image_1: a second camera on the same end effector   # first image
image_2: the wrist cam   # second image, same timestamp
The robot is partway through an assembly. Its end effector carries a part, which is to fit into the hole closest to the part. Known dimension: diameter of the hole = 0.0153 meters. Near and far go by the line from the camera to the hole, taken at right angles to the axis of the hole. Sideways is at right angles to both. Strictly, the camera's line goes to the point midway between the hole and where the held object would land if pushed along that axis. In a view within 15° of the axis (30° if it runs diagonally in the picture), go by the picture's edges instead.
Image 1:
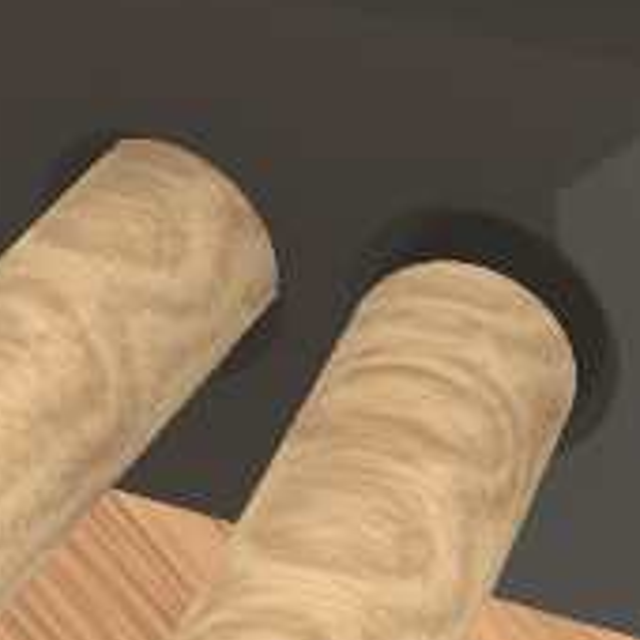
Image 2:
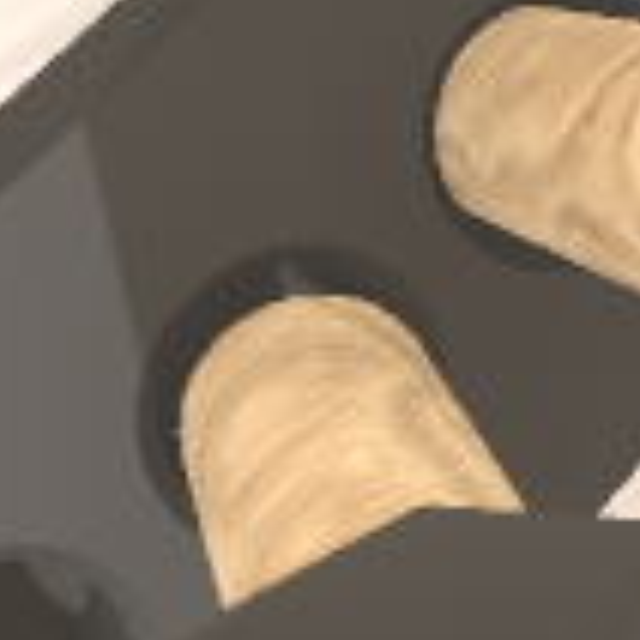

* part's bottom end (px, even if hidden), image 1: (464, 357)
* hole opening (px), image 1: (479, 337)
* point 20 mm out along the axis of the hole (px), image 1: (332, 533)
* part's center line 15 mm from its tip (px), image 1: (391, 506)
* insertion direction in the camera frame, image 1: [0.45, -0.66, 0.60]
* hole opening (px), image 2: (297, 399)
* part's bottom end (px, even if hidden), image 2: (307, 409)
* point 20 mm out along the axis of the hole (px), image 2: (405, 503)
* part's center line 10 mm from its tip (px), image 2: (340, 483)
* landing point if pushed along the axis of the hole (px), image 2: (297, 400)
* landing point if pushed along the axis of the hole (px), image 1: (479, 337)

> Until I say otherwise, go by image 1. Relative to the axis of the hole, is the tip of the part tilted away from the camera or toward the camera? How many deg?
away, 5 degrees

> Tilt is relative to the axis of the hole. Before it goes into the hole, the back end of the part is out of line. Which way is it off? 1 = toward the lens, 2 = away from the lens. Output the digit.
1

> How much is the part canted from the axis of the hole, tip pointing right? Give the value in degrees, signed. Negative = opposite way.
-6

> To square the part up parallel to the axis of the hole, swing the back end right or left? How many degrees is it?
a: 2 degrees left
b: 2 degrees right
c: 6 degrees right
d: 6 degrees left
d

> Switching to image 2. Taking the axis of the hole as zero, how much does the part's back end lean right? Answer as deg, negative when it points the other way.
-5

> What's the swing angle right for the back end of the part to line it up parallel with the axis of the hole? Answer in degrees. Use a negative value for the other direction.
5
